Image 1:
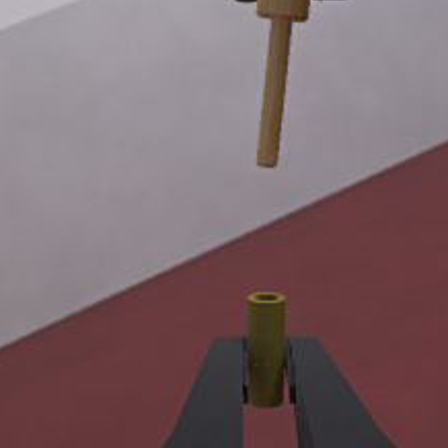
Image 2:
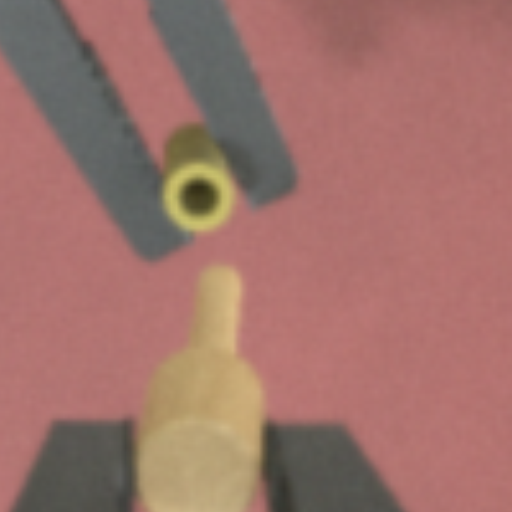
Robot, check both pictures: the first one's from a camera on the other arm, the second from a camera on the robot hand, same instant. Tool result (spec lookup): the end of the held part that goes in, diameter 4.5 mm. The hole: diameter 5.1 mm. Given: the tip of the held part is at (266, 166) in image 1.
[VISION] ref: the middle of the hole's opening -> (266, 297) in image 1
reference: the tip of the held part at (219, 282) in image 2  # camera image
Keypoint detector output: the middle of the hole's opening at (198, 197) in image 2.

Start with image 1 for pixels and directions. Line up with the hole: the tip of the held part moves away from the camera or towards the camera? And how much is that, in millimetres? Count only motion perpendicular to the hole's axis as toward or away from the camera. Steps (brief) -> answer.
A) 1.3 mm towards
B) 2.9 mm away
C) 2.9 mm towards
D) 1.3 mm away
Image 1: leading end at (266, 166), hole at (266, 297)
Image 2: leading end at (219, 282), hole at (198, 197)
Let g be the gap along the axis, d the offset away from image 1's camera, and s the offset to the right in image 1
s ≈ -0.2 mm
In image 1 it looks 27.3 mm out along the axis: 0.96 g + 0.28 d = 27.3
In image 2 it looks 9.2 mm out along the axis: 0.24 g + 0.91 d + 0.32 s = 9.2
Solving: g = 27.6 mm, d = 2.9 mm
Answer: C
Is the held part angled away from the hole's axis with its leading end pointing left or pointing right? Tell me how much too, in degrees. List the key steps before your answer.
Leading end at (266, 166)
30 mm back along its center line: (281, 24)
If it were straight, that would be at (266, 22)
The difference has a component of 14.7 px right
At about 4.88 px/mm, that's 14.7 / 4.88 = 3.0 mm
Its tail end leans asin(3.0 / 30) = 6° that way, so its leading end points left
Answer: 6° left
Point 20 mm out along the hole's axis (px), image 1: (267, 204)
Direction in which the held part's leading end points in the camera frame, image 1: [-0.10, 0.97, 0.21]
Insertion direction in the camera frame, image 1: [0.00, 0.97, 0.23]
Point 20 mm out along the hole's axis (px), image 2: (203, 241)
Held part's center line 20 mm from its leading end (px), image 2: (210, 353)
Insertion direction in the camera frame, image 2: [-0.04, -0.27, 0.96]
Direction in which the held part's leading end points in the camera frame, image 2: [0.04, -0.33, 0.94]
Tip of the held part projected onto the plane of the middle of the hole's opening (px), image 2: (211, 217)
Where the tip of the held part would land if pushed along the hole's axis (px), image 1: (265, 293)
